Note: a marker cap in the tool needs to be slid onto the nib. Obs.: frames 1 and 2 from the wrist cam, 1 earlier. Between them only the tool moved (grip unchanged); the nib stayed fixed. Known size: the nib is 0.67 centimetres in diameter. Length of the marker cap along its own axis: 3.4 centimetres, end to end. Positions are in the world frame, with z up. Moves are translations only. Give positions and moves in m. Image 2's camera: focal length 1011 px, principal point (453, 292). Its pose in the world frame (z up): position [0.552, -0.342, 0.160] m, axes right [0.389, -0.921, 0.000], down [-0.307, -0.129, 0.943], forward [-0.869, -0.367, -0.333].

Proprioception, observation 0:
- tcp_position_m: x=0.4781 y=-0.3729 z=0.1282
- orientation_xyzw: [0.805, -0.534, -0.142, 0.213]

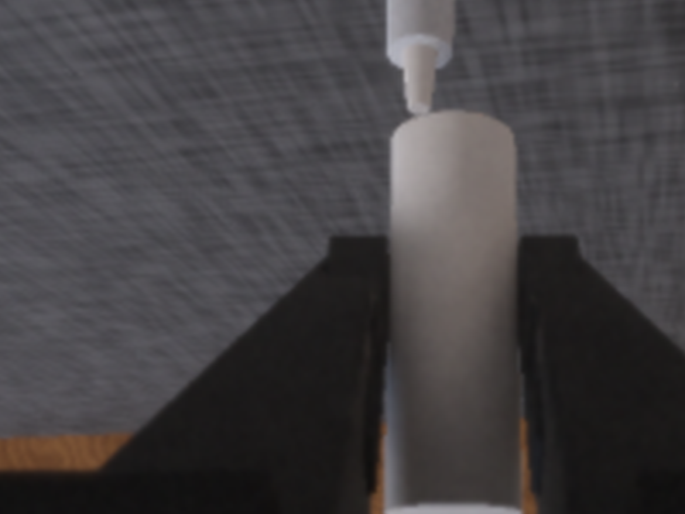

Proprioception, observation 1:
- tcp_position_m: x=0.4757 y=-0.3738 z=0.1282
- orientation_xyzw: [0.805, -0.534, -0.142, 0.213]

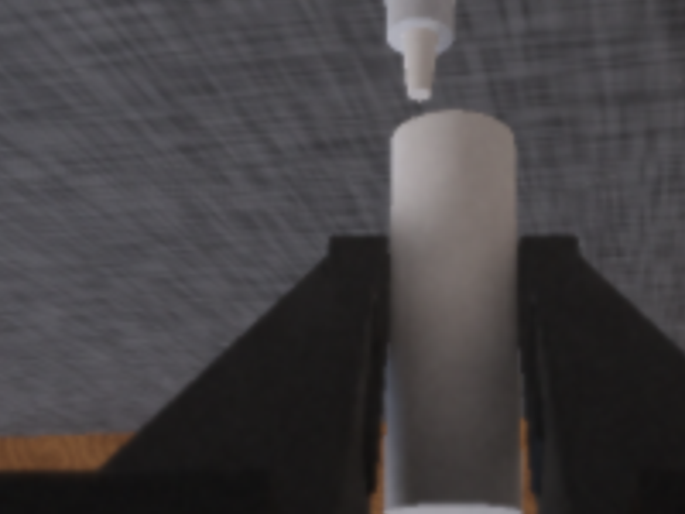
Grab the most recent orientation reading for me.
[0.805, -0.534, -0.142, 0.213]
